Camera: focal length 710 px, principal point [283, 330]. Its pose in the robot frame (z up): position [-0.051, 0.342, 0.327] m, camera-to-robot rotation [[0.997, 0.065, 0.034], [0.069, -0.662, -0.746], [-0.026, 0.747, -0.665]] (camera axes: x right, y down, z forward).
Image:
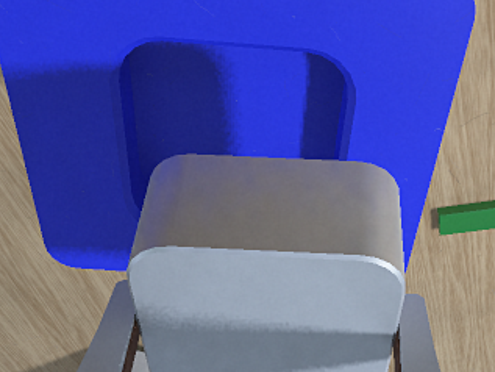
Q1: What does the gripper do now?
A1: Tilt the held piece's rear end 3.9 degrees to the near side, pivoting on its leading end. Twist it 3.1 degrees clockwise, as seen from its rear end. Move the held piece 12.7 mm left. Then guide it straight in.
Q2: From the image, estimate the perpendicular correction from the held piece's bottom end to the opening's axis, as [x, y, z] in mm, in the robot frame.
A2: [-12.7, 0.3, 0.0]
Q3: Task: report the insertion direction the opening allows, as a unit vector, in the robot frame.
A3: [0.00, 0.00, -1.00]
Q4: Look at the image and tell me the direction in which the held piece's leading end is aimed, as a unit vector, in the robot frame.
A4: [0.02, 0.07, -1.00]
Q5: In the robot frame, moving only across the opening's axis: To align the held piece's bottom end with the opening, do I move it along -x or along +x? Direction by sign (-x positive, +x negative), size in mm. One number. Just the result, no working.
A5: 12.7
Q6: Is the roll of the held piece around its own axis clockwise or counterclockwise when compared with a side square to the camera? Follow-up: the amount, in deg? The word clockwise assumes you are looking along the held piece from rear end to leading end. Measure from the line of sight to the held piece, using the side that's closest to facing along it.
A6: 3.4 degrees counterclockwise
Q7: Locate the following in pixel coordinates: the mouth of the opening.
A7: [232, 153]
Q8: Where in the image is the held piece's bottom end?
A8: [274, 247]
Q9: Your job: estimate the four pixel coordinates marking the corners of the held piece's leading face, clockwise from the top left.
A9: [148, 152], [401, 163], [373, 322], [175, 313]
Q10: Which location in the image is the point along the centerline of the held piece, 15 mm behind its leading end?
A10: [270, 295]
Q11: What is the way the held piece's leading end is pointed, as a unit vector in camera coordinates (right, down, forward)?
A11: [0.05, -0.79, 0.61]
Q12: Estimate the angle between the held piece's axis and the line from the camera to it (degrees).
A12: 45.6
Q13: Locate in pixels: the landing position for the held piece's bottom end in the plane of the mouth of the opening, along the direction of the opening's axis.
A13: [278, 157]
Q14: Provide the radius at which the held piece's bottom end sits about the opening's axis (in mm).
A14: 12.7
